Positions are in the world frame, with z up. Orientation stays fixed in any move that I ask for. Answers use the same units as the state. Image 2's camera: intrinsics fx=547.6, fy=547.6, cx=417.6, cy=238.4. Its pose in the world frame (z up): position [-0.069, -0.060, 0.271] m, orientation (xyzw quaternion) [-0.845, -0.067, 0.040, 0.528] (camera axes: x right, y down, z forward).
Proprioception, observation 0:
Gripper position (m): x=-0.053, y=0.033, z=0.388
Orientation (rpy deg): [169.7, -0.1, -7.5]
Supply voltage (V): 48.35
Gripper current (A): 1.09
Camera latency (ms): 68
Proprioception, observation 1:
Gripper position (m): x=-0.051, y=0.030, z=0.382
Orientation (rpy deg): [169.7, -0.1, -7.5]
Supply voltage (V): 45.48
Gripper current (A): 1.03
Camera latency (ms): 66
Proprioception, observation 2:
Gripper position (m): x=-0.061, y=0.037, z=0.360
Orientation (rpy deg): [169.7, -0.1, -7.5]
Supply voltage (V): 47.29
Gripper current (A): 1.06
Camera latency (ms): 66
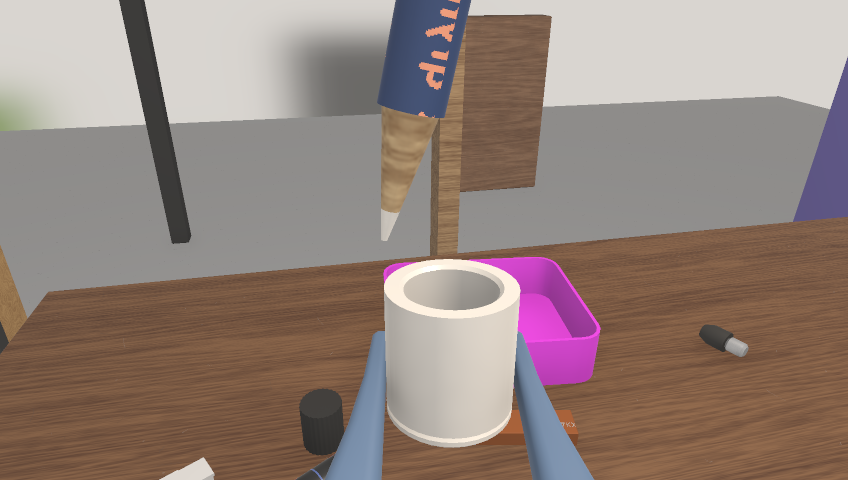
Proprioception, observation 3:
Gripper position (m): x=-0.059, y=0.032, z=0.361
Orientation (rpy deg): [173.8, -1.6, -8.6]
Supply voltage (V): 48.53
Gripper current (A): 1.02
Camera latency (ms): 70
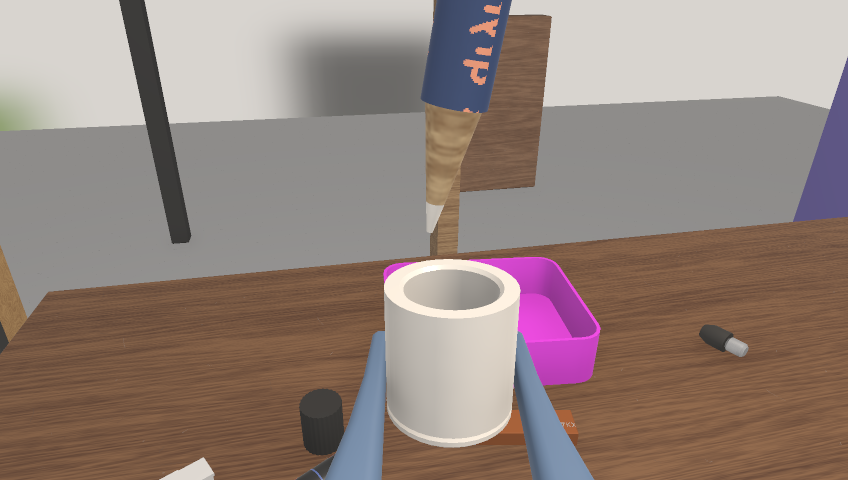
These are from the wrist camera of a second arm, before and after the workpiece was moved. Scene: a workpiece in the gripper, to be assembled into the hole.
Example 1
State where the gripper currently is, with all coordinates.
x=-0.059, y=0.032, z=0.361
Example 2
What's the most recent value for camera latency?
70 ms
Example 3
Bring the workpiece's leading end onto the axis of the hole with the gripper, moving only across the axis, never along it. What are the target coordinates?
x=-0.055, y=0.035, z=0.361
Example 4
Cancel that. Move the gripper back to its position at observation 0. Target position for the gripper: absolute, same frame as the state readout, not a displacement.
x=-0.053, y=0.033, z=0.388
